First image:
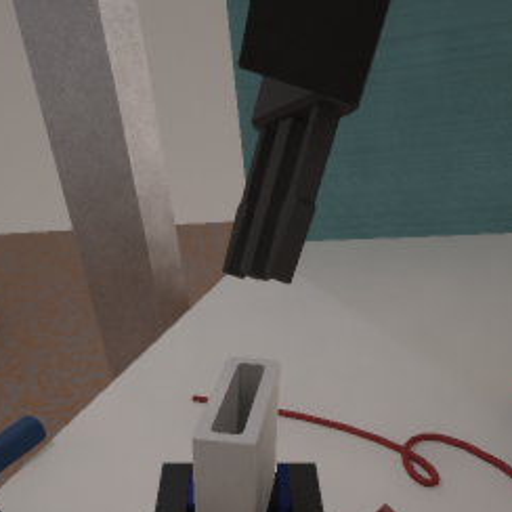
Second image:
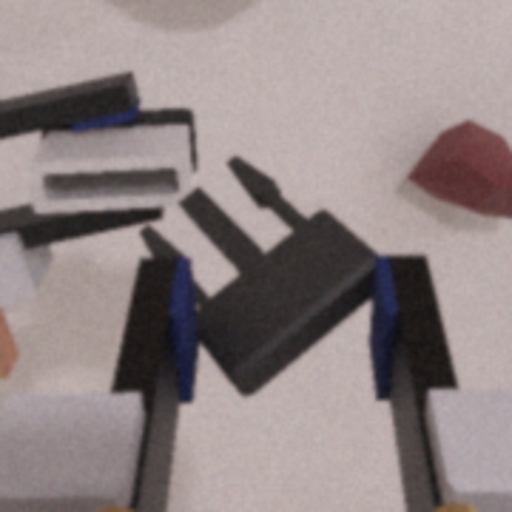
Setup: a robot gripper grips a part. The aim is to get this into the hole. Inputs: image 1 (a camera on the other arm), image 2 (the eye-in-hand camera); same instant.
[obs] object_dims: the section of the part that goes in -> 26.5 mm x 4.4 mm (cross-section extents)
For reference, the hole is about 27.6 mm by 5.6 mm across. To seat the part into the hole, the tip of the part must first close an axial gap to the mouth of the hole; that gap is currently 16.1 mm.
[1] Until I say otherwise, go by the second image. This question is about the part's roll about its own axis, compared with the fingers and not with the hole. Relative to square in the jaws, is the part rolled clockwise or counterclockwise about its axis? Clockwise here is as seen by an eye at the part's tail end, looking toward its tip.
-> Counterclockwise

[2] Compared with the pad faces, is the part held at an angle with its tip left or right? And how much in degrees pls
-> Left, 29.2°

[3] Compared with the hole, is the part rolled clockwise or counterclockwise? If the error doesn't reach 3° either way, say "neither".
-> Counterclockwise

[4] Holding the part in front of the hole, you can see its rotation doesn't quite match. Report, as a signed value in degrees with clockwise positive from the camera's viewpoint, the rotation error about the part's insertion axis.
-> -29.8 degrees

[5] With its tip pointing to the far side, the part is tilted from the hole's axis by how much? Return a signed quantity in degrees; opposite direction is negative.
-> -7.8

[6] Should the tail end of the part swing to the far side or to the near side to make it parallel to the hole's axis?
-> Near side

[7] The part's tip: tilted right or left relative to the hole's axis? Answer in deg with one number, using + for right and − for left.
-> -25.6

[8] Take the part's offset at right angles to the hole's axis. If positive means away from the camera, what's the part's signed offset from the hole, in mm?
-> -4.0 mm

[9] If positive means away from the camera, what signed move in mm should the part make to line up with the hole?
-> +4.0 mm
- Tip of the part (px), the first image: (253,277)
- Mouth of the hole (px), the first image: (240,395)
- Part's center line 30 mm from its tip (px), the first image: (302,104)
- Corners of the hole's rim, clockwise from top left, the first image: (238,362), (266,364), (242,435), (209,431)
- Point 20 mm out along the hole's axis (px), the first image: (241,284)
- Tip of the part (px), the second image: (192,200)
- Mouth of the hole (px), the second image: (111,184)
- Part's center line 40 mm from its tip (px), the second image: (299,313)
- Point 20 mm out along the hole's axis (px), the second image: (102,214)
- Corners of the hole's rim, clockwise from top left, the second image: (41,174), (177,167), (179,193), (45,201)
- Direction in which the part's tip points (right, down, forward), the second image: [-0.50, -0.54, 0.68]
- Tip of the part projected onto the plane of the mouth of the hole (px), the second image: (192,177)
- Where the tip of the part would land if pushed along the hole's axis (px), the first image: (252,357)

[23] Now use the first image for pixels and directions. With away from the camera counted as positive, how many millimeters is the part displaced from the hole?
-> 16.5 mm

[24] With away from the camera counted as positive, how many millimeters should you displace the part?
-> -16.5 mm

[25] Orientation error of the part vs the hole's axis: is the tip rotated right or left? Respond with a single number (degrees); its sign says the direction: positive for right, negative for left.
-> -15.7

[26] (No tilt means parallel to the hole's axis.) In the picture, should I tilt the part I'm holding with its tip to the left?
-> No
